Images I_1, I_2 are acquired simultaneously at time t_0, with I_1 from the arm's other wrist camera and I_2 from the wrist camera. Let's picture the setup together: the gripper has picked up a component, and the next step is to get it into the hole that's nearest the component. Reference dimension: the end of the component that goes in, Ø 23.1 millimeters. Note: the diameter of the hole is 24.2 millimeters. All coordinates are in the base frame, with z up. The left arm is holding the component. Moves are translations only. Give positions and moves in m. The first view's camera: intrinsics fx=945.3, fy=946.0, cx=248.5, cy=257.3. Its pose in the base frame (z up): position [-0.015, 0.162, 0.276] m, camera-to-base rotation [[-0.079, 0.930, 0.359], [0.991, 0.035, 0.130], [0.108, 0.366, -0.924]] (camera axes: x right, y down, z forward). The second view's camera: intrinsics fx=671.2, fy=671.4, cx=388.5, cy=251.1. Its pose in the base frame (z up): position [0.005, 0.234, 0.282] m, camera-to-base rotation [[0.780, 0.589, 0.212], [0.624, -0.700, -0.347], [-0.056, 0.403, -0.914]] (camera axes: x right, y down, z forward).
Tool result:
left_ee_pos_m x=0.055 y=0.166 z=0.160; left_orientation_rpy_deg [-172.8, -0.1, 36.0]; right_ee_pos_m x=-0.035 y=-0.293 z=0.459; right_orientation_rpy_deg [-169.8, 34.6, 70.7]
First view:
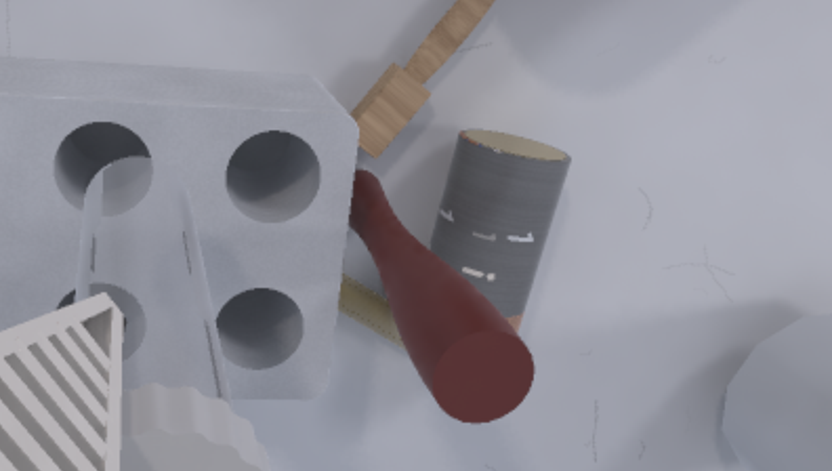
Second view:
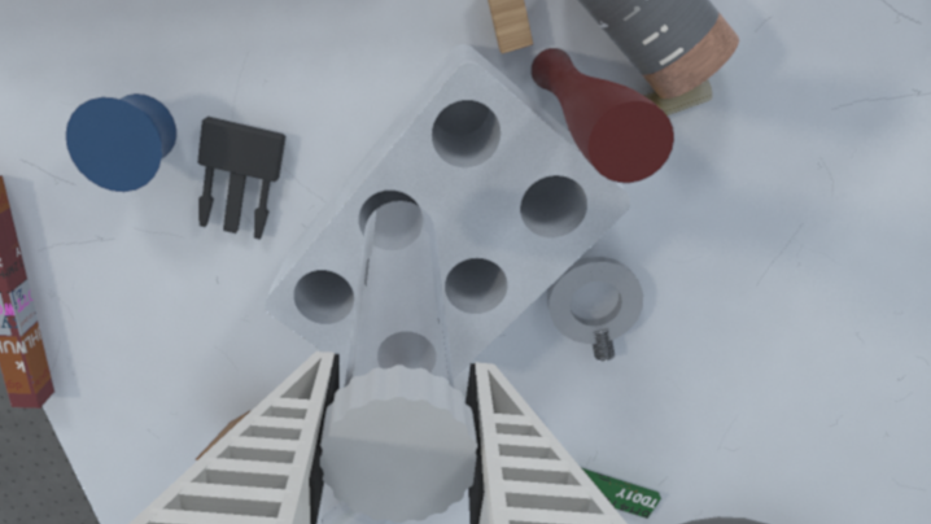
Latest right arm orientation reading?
[-169.8, 34.6, 70.7]

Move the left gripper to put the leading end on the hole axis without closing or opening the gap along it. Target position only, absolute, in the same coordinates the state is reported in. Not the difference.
x=0.056 y=0.158 z=0.160
